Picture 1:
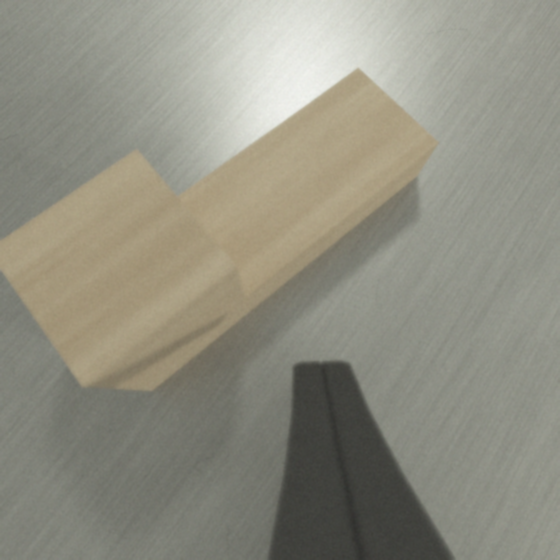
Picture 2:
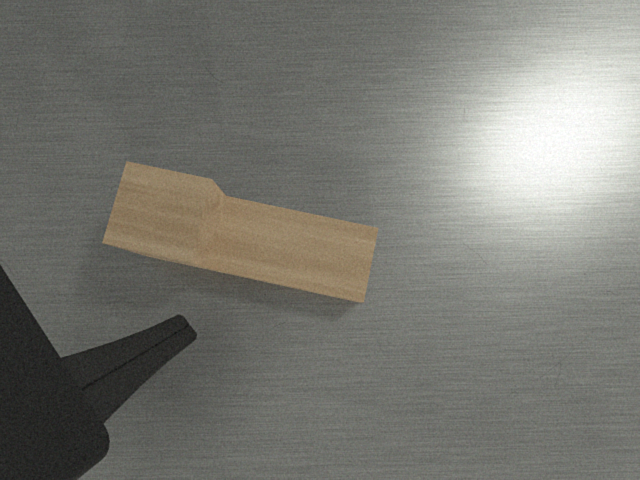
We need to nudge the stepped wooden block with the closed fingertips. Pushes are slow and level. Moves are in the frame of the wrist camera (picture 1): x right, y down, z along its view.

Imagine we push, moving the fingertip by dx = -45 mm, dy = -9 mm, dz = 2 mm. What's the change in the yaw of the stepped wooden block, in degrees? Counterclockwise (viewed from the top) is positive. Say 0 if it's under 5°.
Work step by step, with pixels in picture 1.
The push goes from [320, 368] to [112, 325].
In picture 1, it goes mostly left.
The center of mass is at [225, 237]. Projected to the push's height, it's at [219, 216].
The push's line passes below the center of mass.
Pushing left, below the center of mass, turns it clockwise.
Answer: -14
